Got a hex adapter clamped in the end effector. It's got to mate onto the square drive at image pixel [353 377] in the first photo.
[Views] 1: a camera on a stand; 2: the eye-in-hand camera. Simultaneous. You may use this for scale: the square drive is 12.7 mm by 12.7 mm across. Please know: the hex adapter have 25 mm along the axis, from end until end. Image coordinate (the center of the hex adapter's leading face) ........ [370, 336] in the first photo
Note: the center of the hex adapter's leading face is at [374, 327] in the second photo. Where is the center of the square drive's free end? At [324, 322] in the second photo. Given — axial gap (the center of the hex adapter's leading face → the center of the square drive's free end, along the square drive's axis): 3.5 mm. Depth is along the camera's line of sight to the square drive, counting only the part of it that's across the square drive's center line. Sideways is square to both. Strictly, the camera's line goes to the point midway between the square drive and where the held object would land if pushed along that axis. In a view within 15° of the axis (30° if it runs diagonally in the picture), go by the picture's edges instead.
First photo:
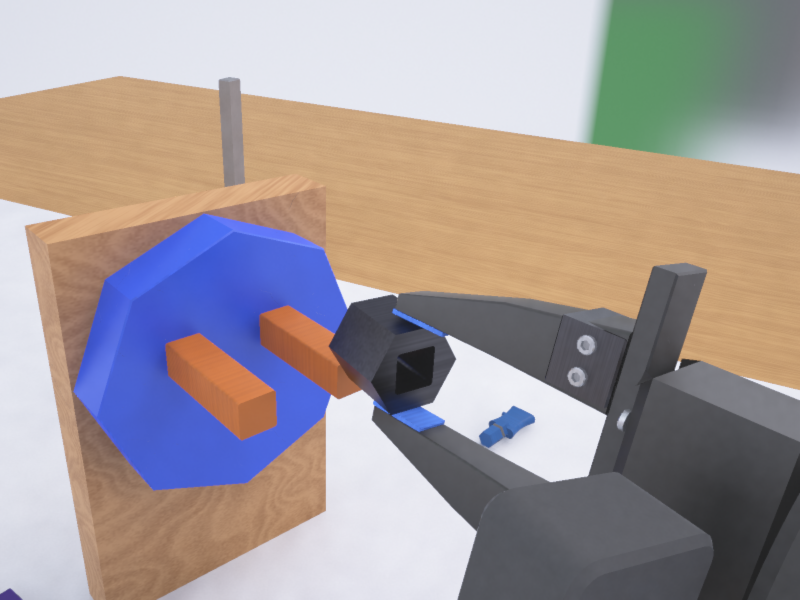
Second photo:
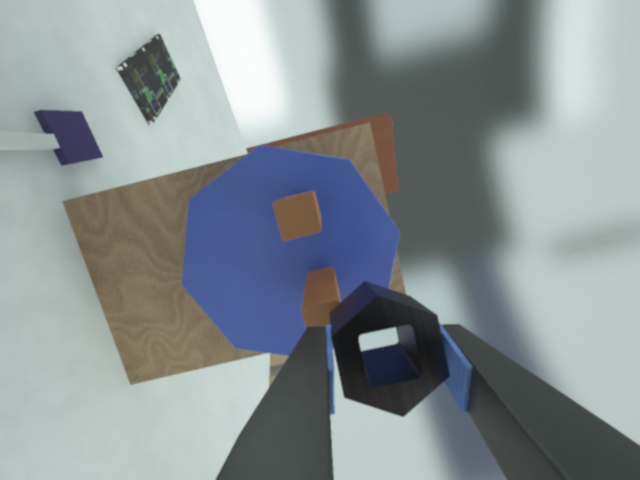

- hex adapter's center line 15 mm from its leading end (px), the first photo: [396, 355]
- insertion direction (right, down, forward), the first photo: [-0.66, -0.35, 0.66]
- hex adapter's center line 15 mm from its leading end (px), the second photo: [382, 342]
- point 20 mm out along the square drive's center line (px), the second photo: [325, 353]
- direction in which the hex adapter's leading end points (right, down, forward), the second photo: [0.01, -0.01, 1.00]
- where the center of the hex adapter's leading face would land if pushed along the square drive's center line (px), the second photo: [372, 322]
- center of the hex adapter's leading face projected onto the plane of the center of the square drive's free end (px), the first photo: [363, 331]
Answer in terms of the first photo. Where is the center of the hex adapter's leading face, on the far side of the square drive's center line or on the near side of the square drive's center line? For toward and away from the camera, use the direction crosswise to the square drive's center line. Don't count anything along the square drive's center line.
near side
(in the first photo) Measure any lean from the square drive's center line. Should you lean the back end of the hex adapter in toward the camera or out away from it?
away
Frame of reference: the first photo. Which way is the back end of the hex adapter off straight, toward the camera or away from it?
Toward the camera, by 7.1°.
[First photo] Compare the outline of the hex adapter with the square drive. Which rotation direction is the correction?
Counterclockwise
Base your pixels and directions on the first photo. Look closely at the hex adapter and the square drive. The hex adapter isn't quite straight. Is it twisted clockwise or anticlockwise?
clockwise
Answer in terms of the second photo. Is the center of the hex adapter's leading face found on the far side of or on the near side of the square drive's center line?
far side
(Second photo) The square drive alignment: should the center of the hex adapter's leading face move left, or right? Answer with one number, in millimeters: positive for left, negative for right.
15
